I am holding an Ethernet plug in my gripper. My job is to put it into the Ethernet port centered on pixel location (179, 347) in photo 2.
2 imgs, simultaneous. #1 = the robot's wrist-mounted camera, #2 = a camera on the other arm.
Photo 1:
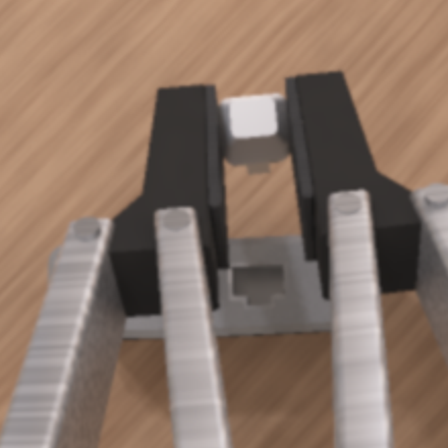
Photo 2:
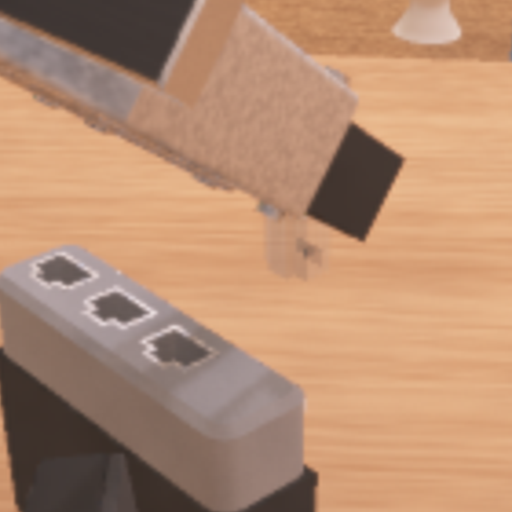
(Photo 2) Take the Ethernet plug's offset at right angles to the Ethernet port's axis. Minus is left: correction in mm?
-23 mm
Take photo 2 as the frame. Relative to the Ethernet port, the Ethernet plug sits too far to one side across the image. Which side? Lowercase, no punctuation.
right
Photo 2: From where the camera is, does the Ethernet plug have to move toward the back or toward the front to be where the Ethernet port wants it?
front
